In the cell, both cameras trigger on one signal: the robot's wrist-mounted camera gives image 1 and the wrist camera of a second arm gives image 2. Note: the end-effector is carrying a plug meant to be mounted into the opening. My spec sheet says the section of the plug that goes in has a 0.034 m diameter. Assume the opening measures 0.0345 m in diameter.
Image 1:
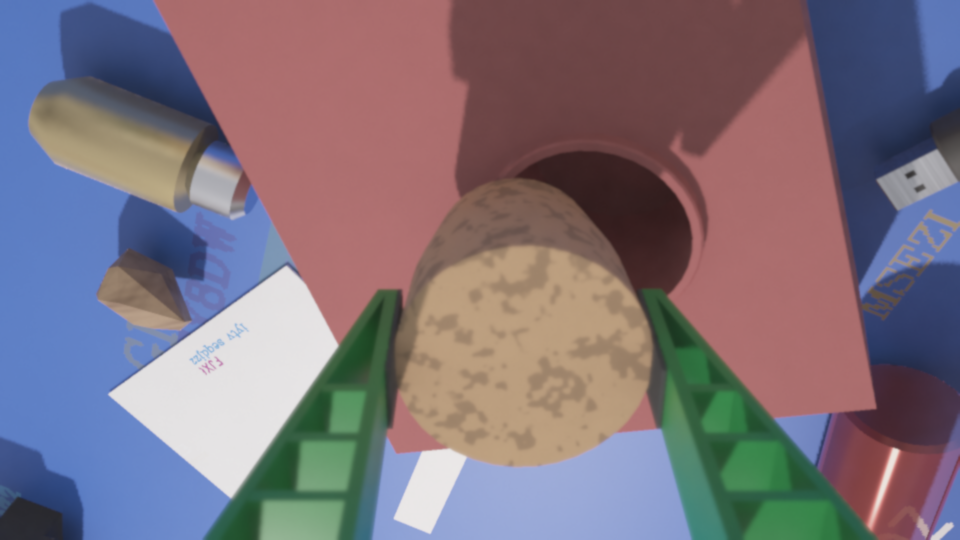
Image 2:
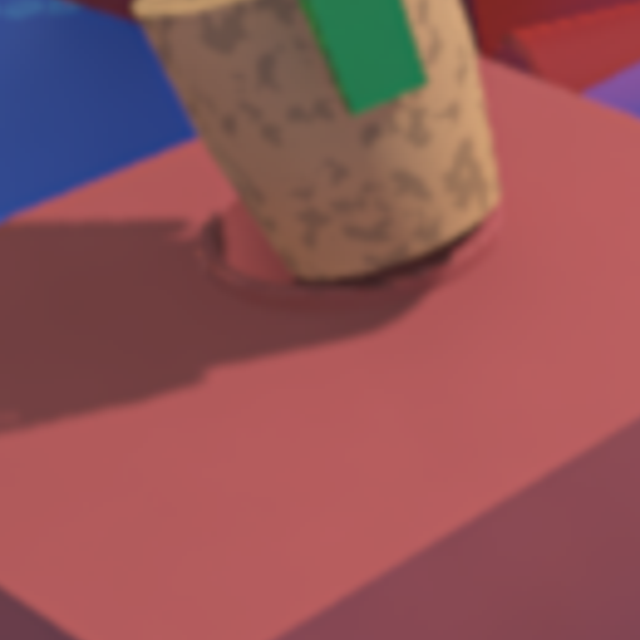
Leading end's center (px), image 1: x=514, y=253
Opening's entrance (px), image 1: x=590, y=239
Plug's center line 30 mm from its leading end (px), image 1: x=521, y=342
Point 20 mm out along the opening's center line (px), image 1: x=572, y=309
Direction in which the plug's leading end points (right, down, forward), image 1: [0.00, -0.44, 0.90]
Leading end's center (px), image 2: x=394, y=227
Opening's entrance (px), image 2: x=350, y=219
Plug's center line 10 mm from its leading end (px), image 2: x=364, y=154
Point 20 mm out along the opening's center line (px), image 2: x=326, y=77
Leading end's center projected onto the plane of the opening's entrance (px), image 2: x=399, y=255
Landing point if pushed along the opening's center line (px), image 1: x=519, y=240

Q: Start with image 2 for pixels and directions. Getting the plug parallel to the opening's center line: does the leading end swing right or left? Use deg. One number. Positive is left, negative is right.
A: +12

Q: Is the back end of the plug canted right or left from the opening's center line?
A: Left

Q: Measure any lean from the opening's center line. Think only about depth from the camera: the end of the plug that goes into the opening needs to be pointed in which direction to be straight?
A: Away from the camera

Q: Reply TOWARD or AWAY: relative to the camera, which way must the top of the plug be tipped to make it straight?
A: TOWARD

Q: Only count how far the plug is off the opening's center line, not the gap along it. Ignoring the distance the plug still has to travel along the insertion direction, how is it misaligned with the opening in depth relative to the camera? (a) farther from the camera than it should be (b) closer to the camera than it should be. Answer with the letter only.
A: b

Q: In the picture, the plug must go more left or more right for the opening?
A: More left

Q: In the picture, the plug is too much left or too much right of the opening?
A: Too much right

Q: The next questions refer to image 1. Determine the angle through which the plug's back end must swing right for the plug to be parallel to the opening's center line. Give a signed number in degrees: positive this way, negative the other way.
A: -11

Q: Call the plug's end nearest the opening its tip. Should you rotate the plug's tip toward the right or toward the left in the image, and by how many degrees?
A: Toward the right, 11°
